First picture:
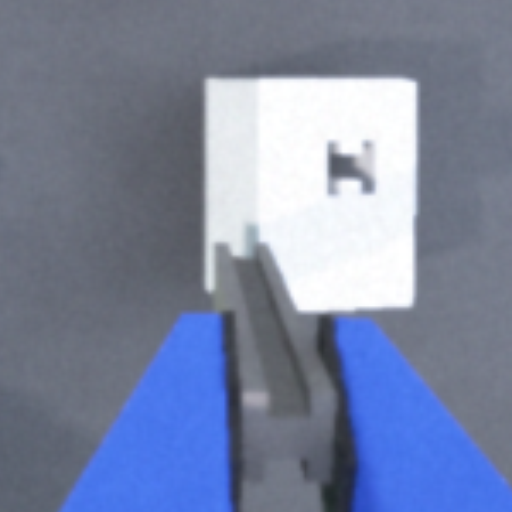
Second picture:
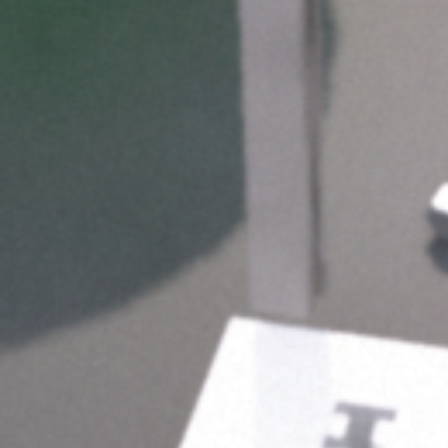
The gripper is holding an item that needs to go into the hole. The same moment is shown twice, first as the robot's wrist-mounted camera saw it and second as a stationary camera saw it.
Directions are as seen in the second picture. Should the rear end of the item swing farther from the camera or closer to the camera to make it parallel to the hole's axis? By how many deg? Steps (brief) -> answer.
Tip at (289, 299)
30 mm back along its center line: (282, 79)
If it were straight, that would be at (266, 124)
The difference has a component of 51.8 px farther from the camera
At about 5.99 px/mm, that's 51.8 / 5.99 = 8.6 mm
Its rear end leans asin(8.6 / 30) = 17° that way, so its tip points closer to the camera
=> 17° closer
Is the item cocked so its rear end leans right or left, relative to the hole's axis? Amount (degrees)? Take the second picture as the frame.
5° right
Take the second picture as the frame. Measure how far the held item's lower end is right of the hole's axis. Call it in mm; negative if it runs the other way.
-6.6
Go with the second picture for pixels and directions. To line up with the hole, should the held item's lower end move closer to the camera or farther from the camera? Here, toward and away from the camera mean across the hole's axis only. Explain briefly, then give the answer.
The second picture: tip at (289, 299), hole at (360, 428)
The first picture: tip at (240, 269), hole at (351, 167)
Let g be the gap along the axis, d the offset away from the second picture's camera, and s the offset to the right in the second picture
s ≈ -6.6 mm
In the second picture it looks 16.4 mm out along the axis: 0.63 g + 0.77 d + 0.01 s = 16.4
In the first picture it looks -12.4 mm out along the axis: 0.42 g - 0.79 d - 0.45 s = -12.4
Solving: g = 1.4 mm, d = 20.2 mm
=> closer
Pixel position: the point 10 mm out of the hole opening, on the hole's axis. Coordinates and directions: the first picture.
(382, 172)
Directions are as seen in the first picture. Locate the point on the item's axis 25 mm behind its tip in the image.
(250, 305)
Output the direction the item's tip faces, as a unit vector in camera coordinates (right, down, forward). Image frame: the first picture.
[-0.02, -0.22, 0.98]
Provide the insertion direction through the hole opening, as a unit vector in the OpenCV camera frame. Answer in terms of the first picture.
[-0.31, -0.18, 0.93]
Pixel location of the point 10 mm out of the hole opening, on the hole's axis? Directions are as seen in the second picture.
(354, 373)
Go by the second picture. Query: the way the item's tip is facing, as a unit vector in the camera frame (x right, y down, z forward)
[-0.01, 0.90, 0.43]
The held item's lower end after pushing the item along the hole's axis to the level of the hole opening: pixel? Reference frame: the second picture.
(290, 307)
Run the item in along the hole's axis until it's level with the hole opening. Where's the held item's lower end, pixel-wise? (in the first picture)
(237, 268)
